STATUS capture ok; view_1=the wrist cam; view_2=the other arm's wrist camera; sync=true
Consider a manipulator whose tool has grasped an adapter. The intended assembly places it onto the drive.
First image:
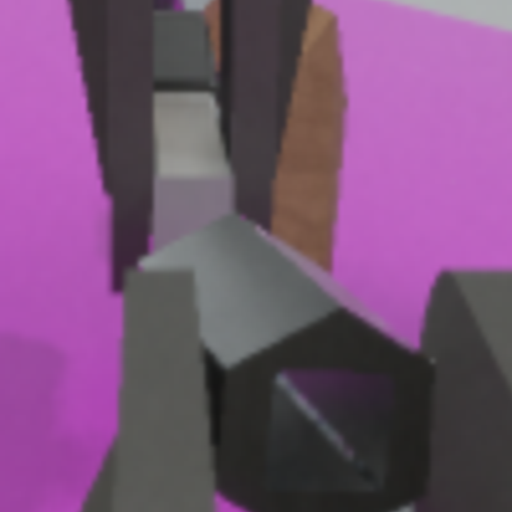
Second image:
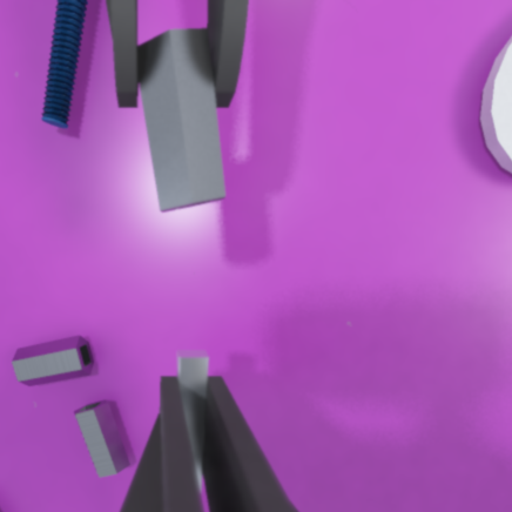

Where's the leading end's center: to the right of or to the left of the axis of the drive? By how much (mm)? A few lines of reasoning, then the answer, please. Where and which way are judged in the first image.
Leading end at (223, 315), drive at (193, 215)
Gap along the axis ≈ 28.4 mm
Pushed straight on, it lands at (208, 216)
Its miss has a component of 15.0 px right
Scale that way ≈ 12.62 px/mm
Offset = 15.0 / 12.62 = 1.2 mm
Final answer: right, 1.2 mm

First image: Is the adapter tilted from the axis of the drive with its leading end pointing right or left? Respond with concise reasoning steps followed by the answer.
Leading end at (223, 315)
20 mm back along its center line: (306, 407)
If it were straight, that would be at (239, 414)
The difference has a component of 67.7 px right
At about 17.96 px/mm, that's 67.7 / 17.96 = 3.8 mm
Its rear end leans asin(3.8 / 20) = 11° that way, so its leading end points left
Final answer: left

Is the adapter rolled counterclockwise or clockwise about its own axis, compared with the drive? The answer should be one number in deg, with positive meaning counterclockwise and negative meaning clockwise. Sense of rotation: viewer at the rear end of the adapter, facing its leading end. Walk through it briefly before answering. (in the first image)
Across its leading end, its midline runs from (215, 411) to (232, 216)
Matched to the drive, that would run from (222, 410) to (225, 216)
So it's rolled about 4° clockwise
Final answer: -4
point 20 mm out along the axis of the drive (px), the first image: (201, 281)
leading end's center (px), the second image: (192, 206)
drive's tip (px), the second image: (192, 353)
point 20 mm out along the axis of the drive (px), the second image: (196, 253)
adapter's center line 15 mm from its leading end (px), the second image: (179, 113)
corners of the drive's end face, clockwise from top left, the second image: (176, 350), (205, 350), (209, 357), (178, 357)
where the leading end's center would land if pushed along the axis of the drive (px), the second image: (186, 353)
